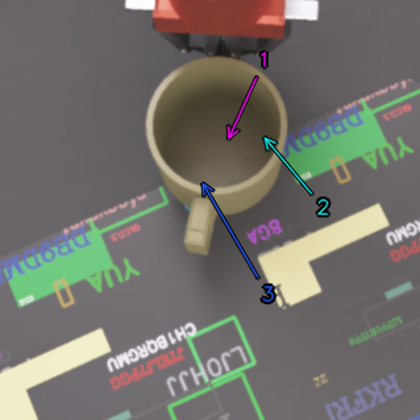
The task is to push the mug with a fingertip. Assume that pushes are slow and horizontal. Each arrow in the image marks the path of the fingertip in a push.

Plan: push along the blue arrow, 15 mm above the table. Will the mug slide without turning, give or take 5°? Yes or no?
No
